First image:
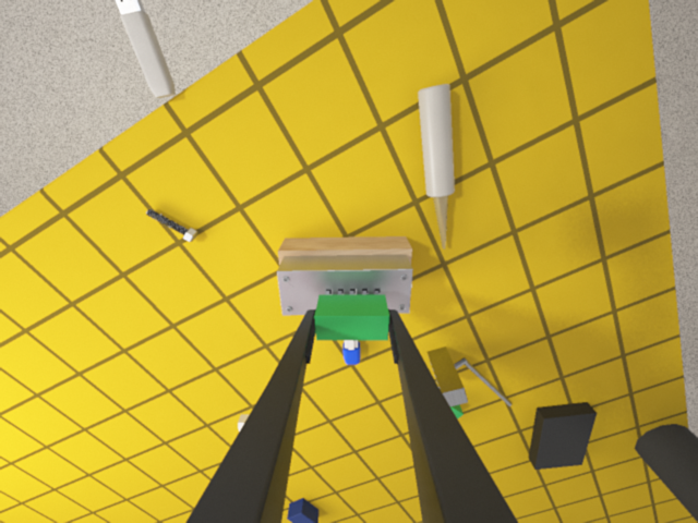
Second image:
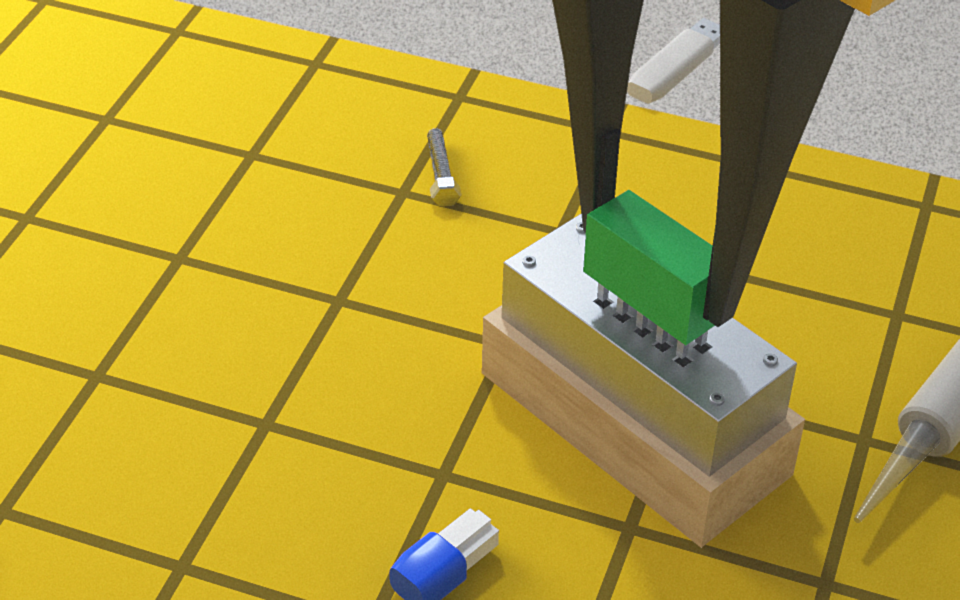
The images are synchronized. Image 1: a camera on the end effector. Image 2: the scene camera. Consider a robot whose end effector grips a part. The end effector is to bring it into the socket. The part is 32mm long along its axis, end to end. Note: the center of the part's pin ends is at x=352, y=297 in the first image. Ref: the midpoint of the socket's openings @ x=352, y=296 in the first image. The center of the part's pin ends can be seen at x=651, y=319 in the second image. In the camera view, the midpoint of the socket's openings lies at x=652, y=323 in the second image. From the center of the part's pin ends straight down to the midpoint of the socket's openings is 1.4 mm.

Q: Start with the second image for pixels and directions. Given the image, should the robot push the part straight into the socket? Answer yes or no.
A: Yes. It's lined up and straight, so slide it straight in.
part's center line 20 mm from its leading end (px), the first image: x=352, y=315
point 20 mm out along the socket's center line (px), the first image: x=353, y=314
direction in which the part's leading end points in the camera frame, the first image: [0.00, -0.40, 0.92]
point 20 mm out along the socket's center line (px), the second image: x=658, y=274
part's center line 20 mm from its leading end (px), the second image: x=656, y=268
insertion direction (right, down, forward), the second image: [-0.02, 0.72, 0.70]
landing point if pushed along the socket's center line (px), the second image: x=650, y=322
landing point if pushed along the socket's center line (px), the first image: x=352, y=296

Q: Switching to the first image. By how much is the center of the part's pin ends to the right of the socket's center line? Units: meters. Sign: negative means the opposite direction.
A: -0.0006

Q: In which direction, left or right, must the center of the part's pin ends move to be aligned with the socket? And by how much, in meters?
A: 0.0006 m right
